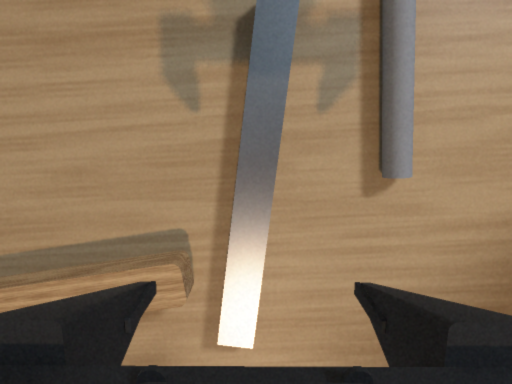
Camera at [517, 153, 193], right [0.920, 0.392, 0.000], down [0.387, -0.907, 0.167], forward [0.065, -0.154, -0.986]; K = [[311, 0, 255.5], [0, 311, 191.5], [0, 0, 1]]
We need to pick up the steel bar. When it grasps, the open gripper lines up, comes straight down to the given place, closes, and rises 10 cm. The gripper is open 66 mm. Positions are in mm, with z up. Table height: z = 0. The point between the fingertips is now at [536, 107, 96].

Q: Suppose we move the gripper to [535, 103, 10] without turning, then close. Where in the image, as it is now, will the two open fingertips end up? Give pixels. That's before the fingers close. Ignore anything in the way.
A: [198, 226] and [306, 226]

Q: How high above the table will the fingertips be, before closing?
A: 10 mm

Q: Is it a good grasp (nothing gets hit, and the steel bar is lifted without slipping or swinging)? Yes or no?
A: Yes
